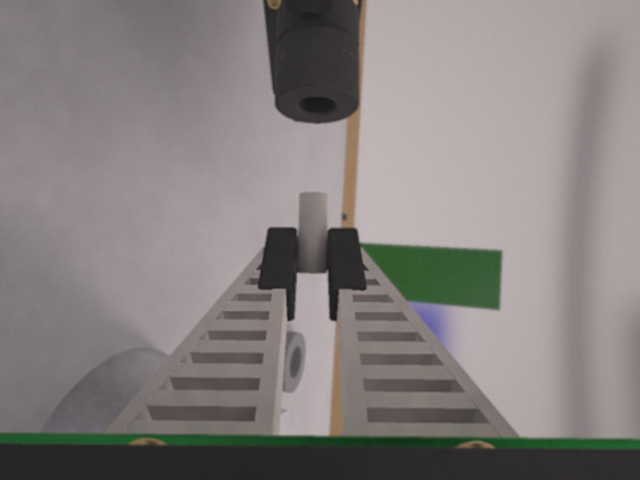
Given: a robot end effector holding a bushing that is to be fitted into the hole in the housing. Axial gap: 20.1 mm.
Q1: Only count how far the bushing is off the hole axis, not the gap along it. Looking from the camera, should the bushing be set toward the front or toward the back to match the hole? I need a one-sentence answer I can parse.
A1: It should be set toward the front.
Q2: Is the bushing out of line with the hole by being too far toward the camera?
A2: No
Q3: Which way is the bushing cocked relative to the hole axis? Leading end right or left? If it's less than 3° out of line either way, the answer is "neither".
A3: neither
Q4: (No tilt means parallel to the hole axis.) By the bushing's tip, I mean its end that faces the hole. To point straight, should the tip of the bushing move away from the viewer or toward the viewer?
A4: away
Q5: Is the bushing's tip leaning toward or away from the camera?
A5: It's leaning toward the camera.
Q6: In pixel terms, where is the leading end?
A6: (313, 194)
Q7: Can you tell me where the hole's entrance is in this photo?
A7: (316, 107)
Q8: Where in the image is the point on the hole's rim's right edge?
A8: (335, 107)
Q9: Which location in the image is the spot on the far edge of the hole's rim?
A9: (316, 115)
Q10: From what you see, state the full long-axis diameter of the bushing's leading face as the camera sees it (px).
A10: 29
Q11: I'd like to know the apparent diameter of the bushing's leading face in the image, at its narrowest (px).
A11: 5
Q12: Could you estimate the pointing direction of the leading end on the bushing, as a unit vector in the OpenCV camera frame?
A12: [0.02, -1.00, 0.07]
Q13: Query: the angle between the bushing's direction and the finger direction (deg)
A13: 50.1
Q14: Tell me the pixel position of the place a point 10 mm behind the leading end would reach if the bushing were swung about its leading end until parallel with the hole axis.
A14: (313, 236)
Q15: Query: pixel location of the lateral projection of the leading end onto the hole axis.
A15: (315, 190)
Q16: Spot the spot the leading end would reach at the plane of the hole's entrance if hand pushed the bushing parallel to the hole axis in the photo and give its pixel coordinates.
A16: (314, 113)
